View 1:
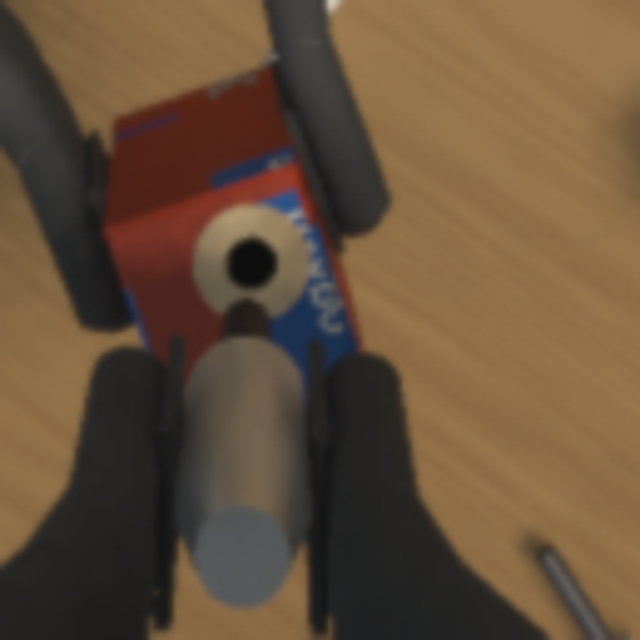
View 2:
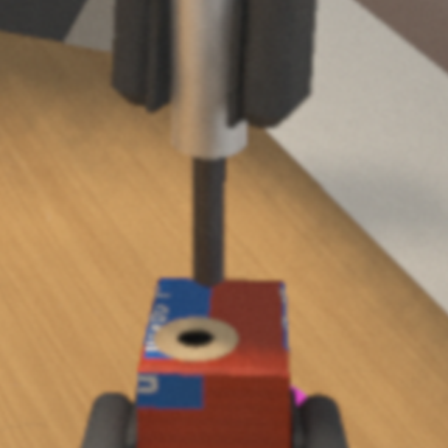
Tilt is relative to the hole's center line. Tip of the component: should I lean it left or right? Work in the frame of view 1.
Left.
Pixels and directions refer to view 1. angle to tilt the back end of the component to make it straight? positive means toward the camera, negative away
-8°
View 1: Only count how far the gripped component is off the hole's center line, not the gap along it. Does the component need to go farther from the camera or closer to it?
Closer to the camera, by 2.1 mm.
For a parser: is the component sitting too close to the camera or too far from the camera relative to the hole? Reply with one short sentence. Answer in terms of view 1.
It is too far from the camera.
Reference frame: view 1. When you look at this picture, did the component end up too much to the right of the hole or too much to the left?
left
